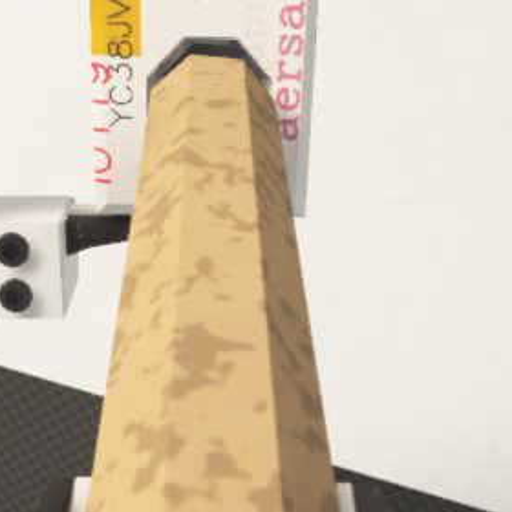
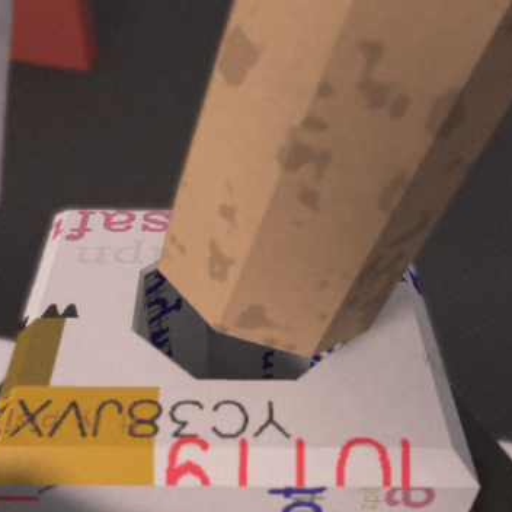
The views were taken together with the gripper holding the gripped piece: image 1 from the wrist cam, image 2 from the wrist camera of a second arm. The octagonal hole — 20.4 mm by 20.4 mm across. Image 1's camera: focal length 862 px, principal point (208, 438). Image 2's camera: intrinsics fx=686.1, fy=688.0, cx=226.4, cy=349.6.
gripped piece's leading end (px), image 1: (211, 120)
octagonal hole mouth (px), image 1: (210, 106)
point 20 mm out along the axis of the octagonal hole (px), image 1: (209, 113)
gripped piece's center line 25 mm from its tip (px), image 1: (211, 185)
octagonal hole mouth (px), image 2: (245, 299)
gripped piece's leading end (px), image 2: (267, 272)
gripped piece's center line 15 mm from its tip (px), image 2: (330, 129)
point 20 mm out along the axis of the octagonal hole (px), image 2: (251, 100)
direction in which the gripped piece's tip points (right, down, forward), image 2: [-0.30, 0.68, 0.67]
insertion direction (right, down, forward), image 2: [0.00, 0.71, 0.71]
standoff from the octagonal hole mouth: 3.2 mm
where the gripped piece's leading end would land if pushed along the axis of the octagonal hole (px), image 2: (265, 297)
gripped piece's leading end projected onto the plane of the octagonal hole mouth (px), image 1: (211, 119)

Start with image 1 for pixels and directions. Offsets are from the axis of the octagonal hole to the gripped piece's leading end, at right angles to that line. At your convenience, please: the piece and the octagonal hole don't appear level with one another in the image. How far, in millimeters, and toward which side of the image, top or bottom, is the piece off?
Toward the bottom, 2.0 mm

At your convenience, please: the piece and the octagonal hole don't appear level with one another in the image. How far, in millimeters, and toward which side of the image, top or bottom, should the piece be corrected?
Toward the top, 2.0 mm

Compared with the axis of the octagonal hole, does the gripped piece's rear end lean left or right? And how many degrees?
0.1 deg right

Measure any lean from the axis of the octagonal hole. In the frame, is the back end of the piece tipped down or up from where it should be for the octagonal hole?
down

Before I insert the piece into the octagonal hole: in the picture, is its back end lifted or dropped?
Dropped

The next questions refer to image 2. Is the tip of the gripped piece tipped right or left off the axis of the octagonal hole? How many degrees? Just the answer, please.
17.0 deg left
